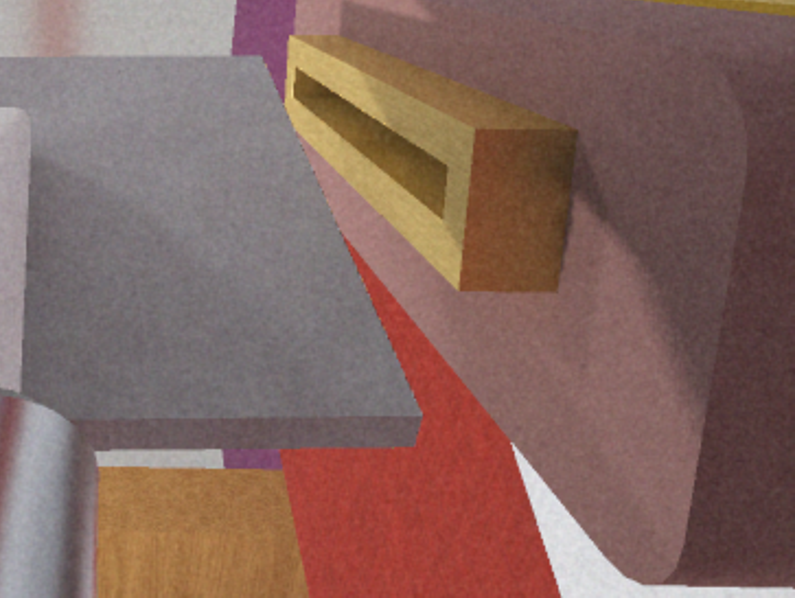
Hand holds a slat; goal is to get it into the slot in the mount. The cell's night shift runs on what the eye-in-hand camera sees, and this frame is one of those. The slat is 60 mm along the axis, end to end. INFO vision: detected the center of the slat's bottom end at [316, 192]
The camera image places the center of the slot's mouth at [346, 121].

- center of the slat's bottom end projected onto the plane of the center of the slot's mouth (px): [399, 193]
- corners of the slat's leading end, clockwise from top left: [262, 55], [424, 415], [415, 447], [260, 77]
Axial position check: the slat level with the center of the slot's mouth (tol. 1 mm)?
no
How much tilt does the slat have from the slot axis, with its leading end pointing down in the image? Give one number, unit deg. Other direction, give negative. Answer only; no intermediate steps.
-1
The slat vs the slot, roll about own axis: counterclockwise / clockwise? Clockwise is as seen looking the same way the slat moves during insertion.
clockwise
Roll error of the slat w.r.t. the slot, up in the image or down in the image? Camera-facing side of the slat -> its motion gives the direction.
down
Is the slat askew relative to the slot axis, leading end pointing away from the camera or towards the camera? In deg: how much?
away, 1 deg
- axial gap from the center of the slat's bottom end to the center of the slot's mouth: 9.4 mm
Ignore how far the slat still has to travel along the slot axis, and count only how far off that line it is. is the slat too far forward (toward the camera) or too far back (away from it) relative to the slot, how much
too far forward, 20.2 mm
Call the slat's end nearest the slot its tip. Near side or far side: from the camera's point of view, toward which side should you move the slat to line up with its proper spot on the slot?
Far side
